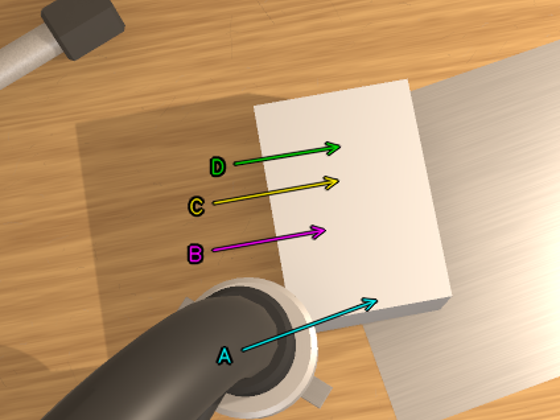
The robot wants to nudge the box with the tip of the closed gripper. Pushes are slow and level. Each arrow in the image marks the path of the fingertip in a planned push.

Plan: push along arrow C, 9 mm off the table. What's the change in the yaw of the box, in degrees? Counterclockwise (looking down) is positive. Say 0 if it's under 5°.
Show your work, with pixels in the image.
The push goes from [214, 203] to [336, 181].
In the image, it goes mostly right.
The center of mass is at [350, 211]. Projected to the push's height, it's at [349, 220].
The push's line passes above the center of mass.
Pushing right, above the center of mass, turns it clockwise.
Answer: -30
